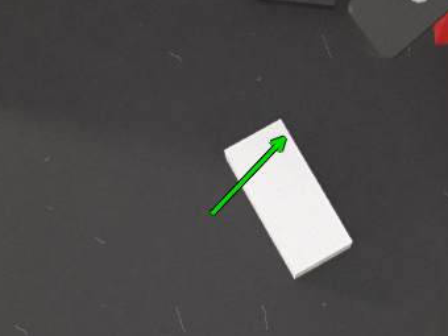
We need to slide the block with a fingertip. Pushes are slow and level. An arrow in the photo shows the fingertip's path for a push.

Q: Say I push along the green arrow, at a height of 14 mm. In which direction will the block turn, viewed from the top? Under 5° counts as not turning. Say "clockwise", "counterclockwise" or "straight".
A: clockwise
